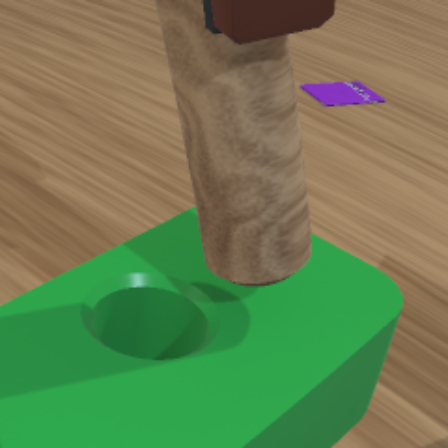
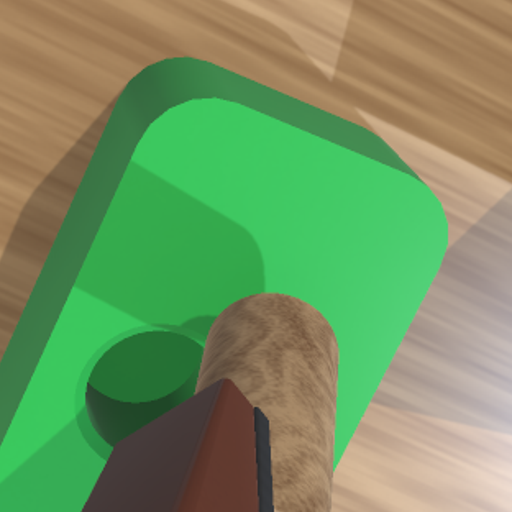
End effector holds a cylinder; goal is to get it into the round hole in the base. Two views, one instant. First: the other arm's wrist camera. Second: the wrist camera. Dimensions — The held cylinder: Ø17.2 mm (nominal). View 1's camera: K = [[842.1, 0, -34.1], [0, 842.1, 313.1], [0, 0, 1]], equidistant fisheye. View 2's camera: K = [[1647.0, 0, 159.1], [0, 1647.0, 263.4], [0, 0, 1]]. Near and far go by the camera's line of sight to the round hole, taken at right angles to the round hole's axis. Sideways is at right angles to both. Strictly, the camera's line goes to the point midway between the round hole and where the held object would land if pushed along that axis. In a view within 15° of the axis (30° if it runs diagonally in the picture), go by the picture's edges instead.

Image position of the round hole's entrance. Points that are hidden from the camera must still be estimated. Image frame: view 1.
[150, 313]
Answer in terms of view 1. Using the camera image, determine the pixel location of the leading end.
[259, 262]
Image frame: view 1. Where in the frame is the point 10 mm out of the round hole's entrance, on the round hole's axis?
[156, 260]
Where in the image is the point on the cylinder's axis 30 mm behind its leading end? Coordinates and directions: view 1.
[234, 85]
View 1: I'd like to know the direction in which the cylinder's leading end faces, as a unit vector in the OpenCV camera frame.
[0.29, 0.79, 0.54]
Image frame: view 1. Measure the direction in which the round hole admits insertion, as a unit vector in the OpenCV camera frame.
[0.04, 0.79, 0.61]
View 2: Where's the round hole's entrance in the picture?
[156, 400]
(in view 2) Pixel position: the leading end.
[272, 346]
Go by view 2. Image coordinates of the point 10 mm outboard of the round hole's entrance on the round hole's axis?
[165, 432]
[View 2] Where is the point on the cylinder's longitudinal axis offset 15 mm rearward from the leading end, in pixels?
[265, 401]
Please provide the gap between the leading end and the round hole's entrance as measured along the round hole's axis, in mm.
8 mm
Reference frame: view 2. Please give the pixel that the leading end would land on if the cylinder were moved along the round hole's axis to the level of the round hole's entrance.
[261, 324]
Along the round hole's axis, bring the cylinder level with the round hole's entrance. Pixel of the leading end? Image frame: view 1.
[251, 301]
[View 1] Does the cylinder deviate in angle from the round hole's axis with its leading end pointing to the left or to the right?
right
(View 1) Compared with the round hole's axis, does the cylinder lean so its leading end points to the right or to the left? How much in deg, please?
right, 15 deg
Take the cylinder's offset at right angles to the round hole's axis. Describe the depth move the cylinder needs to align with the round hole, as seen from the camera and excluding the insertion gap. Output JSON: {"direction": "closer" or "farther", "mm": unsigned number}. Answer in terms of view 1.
{"direction": "closer", "mm": 8}
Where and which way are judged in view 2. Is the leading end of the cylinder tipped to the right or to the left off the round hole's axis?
right
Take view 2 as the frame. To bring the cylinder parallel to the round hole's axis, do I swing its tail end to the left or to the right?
right
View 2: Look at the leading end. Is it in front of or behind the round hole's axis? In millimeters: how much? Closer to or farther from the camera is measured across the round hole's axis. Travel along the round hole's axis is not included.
in front, 5 mm
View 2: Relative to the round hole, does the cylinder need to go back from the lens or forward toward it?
Back from the lens, 5 mm.
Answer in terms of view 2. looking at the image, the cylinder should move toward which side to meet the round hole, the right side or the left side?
the left side
